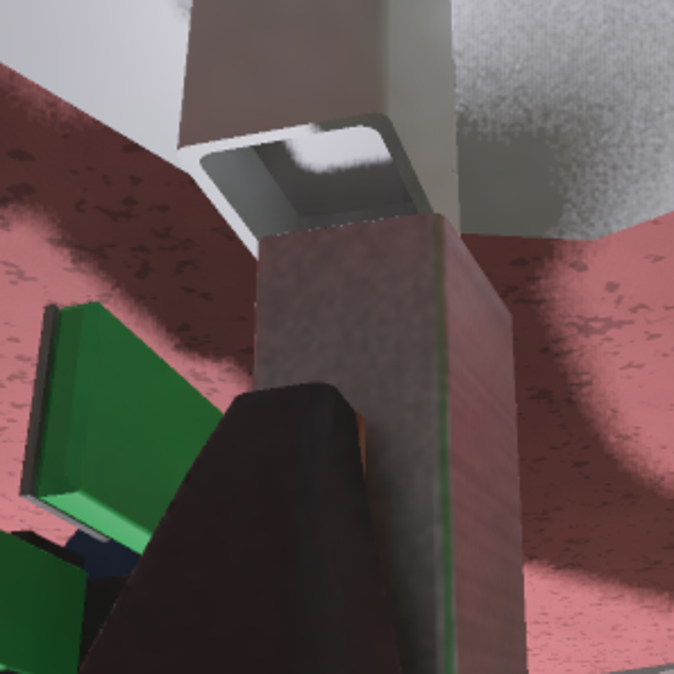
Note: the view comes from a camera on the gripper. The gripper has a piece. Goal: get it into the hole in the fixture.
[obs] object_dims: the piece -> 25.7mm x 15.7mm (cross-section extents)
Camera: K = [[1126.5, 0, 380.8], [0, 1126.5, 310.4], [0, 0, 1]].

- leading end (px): (395, 281)
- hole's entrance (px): (331, 219)
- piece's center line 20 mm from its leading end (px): (397, 510)
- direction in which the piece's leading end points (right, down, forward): [0.00, -0.94, 0.34]
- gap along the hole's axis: 9.4 mm
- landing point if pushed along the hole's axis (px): (394, 191)
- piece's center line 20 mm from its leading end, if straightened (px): (397, 502)

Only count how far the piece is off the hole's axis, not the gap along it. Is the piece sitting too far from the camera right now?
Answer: No

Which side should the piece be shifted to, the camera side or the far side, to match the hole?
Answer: The far side, 4.8 mm.

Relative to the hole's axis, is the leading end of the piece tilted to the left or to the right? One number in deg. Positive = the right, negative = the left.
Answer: 0

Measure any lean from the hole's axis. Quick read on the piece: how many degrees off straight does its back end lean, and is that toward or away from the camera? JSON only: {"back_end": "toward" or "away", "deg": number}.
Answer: {"back_end": "away", "deg": 7}

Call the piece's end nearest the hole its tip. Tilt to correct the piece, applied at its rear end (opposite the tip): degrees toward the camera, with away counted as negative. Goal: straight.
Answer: 7°
